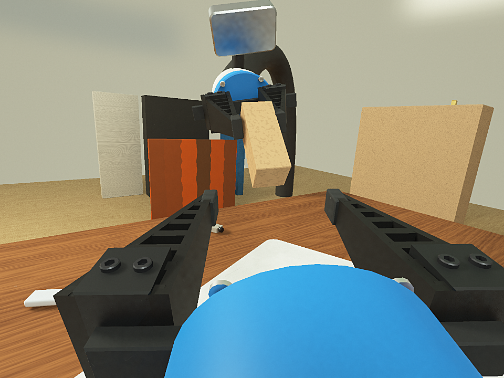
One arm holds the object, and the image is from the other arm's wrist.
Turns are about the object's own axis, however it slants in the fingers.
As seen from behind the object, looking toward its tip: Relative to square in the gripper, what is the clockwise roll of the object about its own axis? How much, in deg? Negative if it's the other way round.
-7.1
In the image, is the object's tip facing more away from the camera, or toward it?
toward
